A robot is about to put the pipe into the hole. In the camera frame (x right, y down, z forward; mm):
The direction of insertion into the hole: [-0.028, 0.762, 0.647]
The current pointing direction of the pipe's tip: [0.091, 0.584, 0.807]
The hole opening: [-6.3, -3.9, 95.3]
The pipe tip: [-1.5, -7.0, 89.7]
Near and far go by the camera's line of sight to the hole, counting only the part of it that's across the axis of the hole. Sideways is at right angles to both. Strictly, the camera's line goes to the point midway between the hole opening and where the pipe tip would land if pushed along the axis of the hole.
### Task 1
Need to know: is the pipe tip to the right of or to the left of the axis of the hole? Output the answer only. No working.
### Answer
Right

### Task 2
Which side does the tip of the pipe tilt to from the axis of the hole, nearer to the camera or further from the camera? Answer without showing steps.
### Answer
Further

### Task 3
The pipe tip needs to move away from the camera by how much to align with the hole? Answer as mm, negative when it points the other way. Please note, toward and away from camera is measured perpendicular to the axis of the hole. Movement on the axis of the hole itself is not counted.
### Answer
2.4

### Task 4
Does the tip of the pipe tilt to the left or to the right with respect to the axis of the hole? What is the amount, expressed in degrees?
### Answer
Right, 7°
